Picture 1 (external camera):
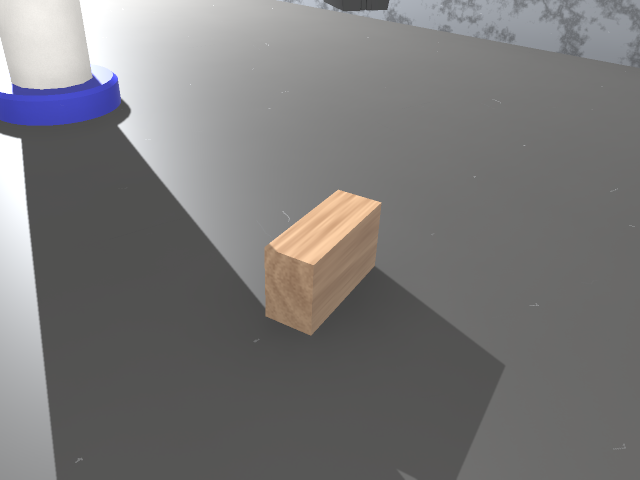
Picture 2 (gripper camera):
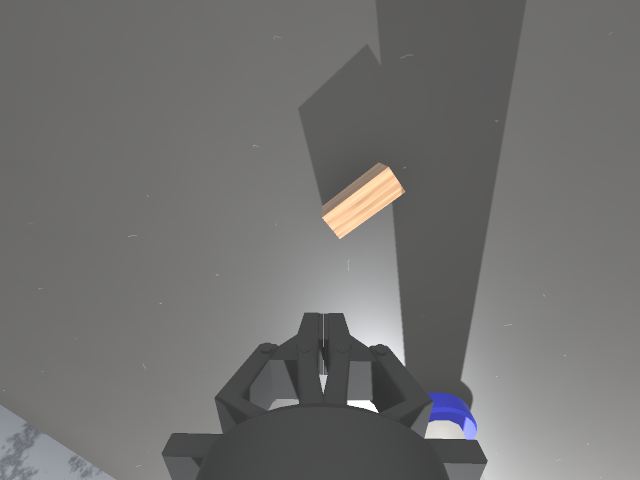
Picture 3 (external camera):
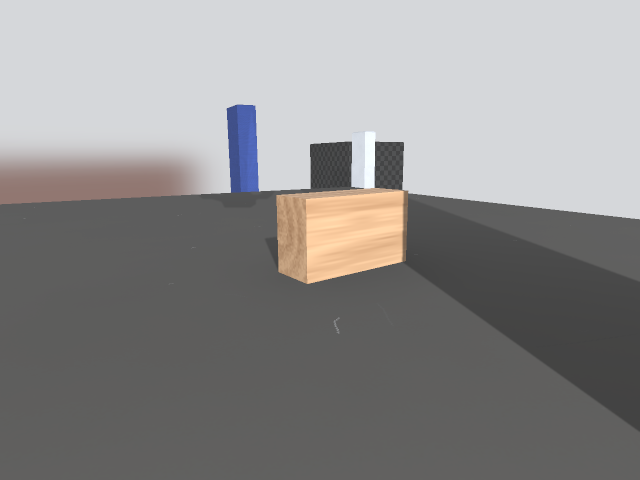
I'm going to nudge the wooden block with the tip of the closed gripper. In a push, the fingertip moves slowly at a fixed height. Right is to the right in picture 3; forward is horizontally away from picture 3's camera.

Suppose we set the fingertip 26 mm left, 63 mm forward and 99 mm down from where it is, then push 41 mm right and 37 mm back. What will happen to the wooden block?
It slides, and turns counterclockwise by about 55° (seen from above).
